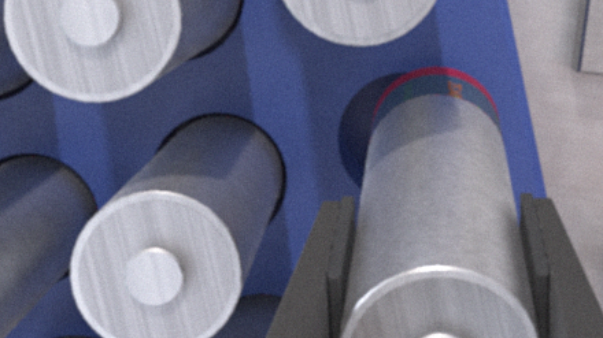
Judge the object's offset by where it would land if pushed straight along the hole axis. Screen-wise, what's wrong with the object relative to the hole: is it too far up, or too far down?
It's too far up on the screen.
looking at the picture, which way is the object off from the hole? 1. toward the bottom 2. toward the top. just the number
2
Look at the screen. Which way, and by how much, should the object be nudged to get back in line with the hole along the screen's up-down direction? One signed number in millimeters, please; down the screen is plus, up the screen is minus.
+3.5 mm
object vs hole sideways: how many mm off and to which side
4.9 mm, right
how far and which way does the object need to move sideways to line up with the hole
4.9 mm left
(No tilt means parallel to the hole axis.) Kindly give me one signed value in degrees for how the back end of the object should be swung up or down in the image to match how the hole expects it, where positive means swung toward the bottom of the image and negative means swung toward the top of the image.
-10°
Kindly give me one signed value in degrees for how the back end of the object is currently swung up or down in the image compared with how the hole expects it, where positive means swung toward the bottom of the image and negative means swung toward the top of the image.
+10°
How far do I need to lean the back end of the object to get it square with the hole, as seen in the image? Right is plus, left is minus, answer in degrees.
3°
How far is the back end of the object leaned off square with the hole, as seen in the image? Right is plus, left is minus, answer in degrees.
-3°
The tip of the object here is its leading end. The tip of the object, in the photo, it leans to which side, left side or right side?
right
